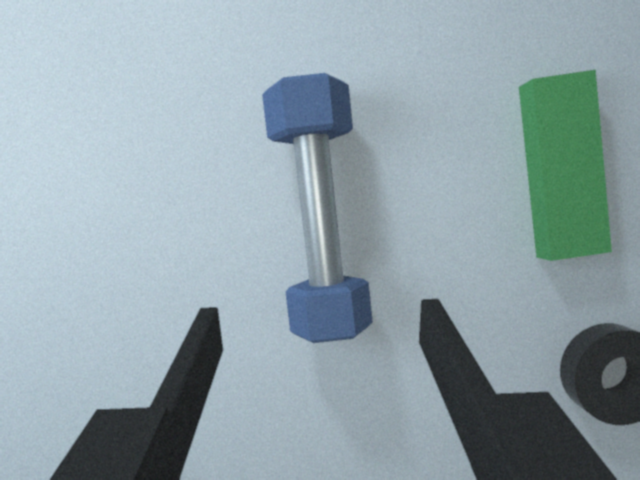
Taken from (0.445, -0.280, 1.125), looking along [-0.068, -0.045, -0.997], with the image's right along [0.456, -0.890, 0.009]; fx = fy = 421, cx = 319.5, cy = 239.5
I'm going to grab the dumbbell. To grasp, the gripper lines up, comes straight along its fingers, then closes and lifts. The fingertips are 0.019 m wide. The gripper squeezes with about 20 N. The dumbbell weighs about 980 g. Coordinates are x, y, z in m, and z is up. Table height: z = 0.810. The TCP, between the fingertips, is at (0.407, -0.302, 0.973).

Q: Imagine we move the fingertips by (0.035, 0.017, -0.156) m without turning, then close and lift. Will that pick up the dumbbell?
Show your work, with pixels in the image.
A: Open fingertips: (269, 214) and (369, 210)
Their height above the table: 0.007 m
Way in: clear.
The fingers overlap it by 0.034 m from their tips.
Width at the pads: 0.025 m
Once gripped, the pads press on it head-on.
Weight: about 980 g
Center of mass: (318, 211)
The pads can hold that.
Answer: Yes.
